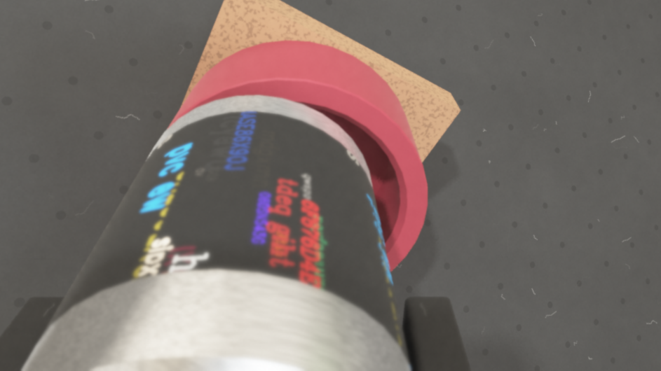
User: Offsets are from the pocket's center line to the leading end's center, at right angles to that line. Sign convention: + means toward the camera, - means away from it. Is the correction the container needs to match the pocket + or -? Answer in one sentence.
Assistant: The correction is -.
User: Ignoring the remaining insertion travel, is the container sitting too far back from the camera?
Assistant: No.
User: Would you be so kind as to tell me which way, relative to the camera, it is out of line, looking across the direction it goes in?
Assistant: Toward the camera
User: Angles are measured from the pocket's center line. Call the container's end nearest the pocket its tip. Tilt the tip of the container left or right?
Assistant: Right
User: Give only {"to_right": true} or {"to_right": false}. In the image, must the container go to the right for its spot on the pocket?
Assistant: {"to_right": true}
